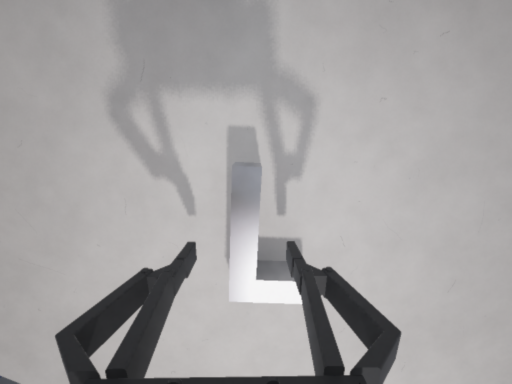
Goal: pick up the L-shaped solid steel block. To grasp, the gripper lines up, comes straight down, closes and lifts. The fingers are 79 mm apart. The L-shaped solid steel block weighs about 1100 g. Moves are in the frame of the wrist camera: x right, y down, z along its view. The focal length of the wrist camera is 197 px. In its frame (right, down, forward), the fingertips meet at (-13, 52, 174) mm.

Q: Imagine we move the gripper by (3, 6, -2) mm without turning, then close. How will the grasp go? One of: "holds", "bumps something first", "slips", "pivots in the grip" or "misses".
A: misses

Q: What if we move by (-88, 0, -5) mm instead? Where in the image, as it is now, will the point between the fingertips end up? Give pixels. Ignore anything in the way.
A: (139, 252)

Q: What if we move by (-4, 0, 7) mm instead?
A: (237, 248)

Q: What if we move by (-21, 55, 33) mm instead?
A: (224, 293)

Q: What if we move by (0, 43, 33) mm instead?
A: (243, 282)

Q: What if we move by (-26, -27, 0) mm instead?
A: (211, 219)

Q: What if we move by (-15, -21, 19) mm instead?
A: (227, 223)

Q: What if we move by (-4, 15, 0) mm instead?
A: (236, 267)
